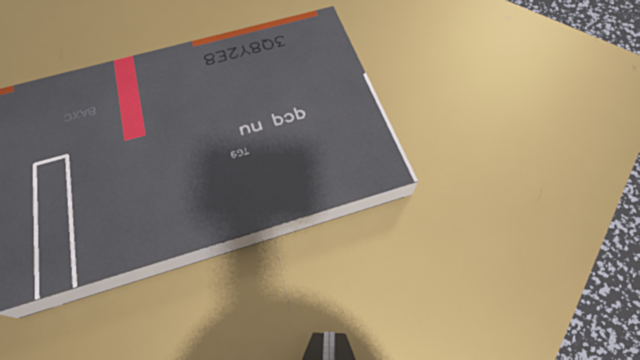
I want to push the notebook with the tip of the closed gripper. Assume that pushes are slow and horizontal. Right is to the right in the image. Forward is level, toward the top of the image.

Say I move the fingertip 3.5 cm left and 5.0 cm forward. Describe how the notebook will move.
It slides along with almost no turn.

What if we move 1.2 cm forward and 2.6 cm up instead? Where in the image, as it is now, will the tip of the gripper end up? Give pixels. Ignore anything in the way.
(328, 288)

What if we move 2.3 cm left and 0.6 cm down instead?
(246, 353)

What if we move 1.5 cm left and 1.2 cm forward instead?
(276, 307)
